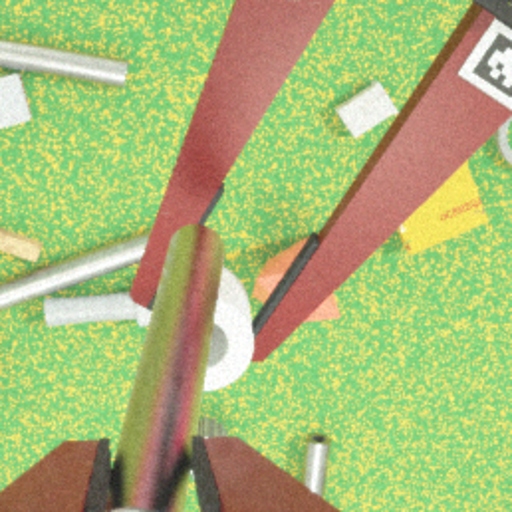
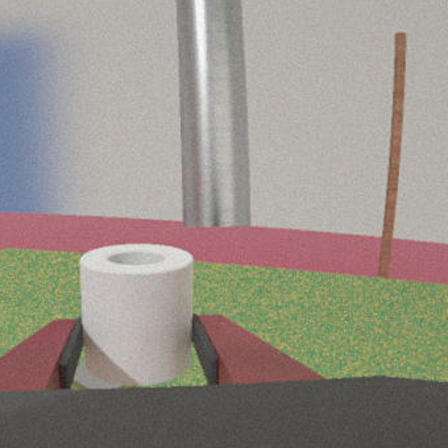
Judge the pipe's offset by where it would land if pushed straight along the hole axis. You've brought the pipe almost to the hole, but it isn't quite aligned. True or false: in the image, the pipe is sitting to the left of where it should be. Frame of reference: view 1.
True
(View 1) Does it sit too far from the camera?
No.
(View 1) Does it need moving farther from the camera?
Yes.
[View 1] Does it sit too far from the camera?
No.
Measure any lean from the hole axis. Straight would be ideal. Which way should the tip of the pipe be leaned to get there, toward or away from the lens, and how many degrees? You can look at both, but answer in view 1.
Away from the lens, 11°
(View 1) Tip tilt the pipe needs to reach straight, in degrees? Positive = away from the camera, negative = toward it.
+11°
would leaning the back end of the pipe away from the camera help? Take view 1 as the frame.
no
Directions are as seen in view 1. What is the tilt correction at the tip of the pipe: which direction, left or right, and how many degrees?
Left, 5°
